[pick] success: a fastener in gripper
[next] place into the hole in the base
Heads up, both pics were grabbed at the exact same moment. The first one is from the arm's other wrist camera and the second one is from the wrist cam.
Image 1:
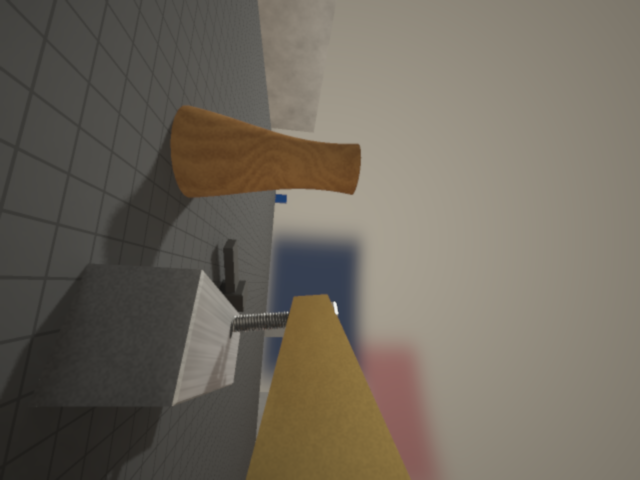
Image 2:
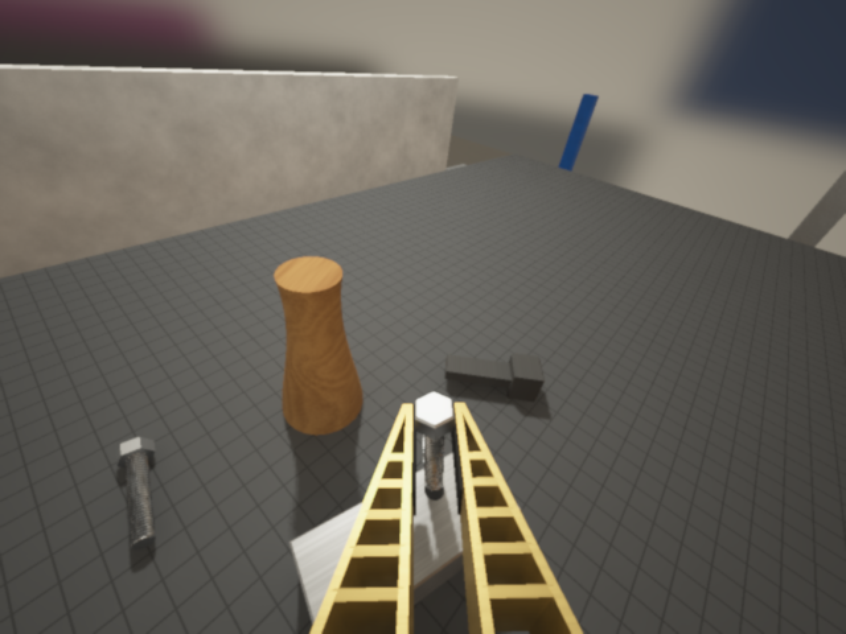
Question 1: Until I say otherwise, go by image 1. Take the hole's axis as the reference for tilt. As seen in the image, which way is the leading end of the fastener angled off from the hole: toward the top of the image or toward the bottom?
bottom
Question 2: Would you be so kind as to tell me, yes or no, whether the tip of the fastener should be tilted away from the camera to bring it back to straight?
No
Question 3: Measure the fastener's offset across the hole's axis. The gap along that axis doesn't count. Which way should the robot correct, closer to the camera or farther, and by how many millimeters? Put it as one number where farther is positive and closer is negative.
-1.7 mm
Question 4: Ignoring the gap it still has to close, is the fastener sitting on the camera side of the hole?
No
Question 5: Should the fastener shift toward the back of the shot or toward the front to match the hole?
Toward the front
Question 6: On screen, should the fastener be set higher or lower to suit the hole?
lower
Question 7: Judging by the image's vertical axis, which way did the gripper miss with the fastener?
Up
